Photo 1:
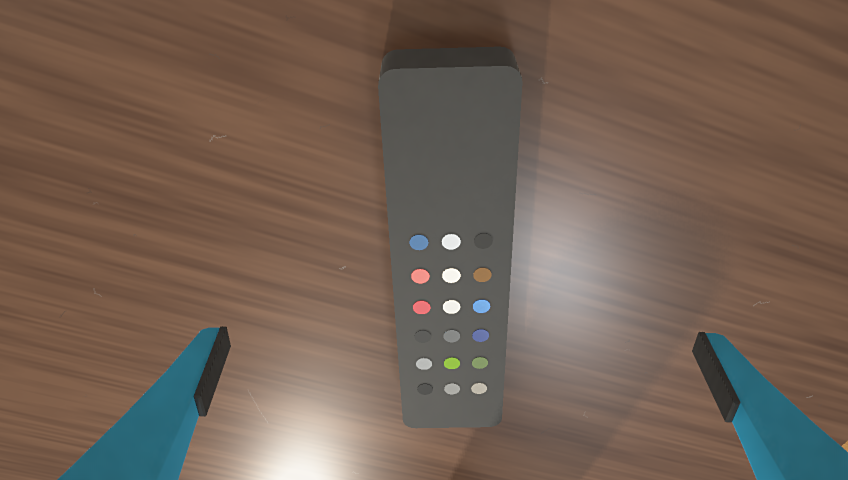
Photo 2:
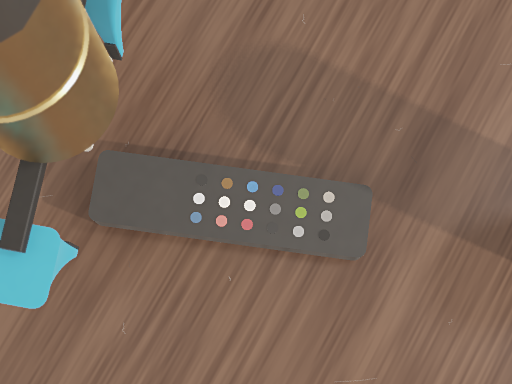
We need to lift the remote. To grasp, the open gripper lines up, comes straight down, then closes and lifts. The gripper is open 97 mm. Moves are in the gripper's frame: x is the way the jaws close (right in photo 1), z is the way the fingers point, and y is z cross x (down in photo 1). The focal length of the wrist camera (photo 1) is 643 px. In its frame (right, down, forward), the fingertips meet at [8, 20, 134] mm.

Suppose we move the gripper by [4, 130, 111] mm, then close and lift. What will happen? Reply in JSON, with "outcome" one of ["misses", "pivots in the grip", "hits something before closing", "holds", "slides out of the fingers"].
{"outcome": "holds"}

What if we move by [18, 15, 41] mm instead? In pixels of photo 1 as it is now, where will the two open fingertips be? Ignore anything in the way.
[343, 273] and [696, 277]

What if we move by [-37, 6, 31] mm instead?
[119, 265] and [502, 269]

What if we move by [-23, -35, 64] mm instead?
[178, 63] and [554, 68]

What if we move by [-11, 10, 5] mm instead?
[190, 350] and [624, 355]

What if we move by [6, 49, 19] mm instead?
[295, 418] and [646, 422]

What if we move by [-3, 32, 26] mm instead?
[262, 355] and [622, 359]
